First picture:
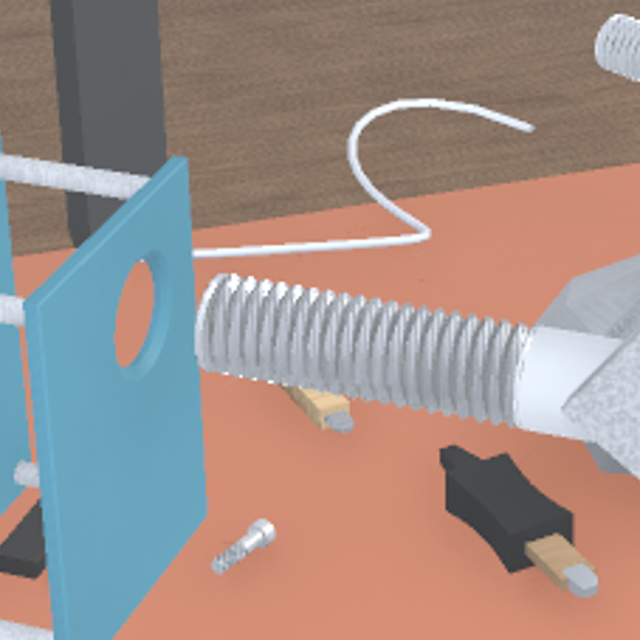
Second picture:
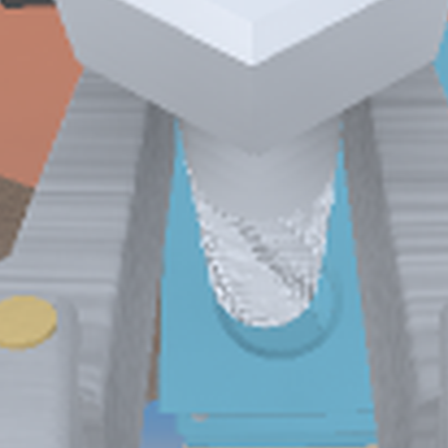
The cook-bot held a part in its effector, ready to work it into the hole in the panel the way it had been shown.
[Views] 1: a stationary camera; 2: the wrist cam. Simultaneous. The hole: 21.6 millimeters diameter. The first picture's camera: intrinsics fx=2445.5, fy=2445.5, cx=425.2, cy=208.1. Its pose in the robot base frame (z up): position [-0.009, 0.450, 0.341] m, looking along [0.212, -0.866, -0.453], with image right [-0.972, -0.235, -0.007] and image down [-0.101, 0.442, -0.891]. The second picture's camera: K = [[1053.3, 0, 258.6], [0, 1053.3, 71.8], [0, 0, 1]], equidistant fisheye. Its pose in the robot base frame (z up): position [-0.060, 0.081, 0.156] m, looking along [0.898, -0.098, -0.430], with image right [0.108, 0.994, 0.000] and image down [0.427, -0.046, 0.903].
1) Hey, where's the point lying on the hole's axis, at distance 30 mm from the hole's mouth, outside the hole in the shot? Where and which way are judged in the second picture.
(282, 255)
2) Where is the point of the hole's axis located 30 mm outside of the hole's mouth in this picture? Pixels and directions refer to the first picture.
(287, 340)
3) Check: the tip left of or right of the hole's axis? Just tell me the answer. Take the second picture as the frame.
Left
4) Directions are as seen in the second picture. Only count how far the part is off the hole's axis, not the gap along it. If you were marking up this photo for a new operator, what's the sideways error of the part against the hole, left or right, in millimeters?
Left, 2.8 mm
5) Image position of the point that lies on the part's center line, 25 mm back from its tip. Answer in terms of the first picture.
(334, 342)
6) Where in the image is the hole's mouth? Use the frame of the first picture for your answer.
(144, 315)
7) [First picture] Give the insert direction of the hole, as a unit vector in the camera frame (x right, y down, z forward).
[-0.94, -0.15, 0.30]
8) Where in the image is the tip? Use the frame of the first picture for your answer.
(213, 321)
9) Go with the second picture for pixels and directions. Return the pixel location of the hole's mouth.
(279, 296)
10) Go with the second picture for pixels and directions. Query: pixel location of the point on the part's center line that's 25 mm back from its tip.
(264, 238)
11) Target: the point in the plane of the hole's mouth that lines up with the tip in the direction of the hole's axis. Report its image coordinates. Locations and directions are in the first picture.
(150, 310)
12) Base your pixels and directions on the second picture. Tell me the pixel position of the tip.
(265, 277)
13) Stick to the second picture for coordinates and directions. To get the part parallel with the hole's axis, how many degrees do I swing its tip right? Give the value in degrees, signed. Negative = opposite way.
-1
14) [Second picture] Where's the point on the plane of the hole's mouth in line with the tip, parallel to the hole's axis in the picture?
(265, 293)
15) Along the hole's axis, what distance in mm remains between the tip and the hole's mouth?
13.3 mm
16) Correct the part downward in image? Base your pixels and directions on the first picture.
Yes
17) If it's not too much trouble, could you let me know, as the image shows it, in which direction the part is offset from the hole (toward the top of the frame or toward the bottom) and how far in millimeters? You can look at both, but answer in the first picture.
Toward the top of the frame, 1.1 mm
